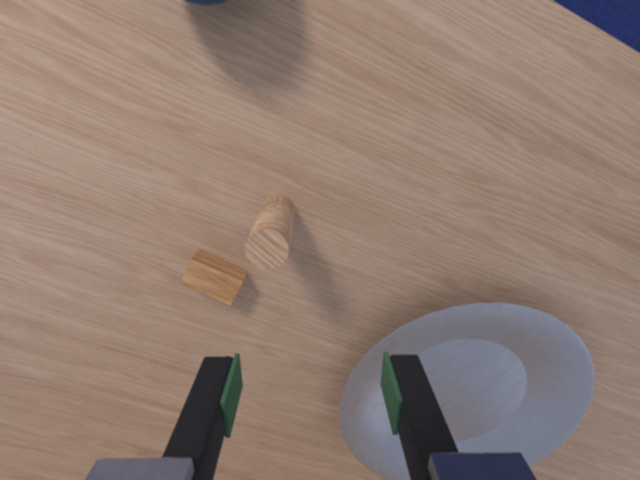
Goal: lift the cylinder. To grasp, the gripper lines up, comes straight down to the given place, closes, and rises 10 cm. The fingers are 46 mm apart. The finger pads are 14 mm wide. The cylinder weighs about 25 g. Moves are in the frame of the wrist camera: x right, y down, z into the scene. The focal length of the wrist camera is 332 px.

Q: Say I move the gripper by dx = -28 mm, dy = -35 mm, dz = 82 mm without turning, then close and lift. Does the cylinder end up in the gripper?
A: No.

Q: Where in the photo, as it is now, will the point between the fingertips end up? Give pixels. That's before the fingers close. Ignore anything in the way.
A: (266, 251)
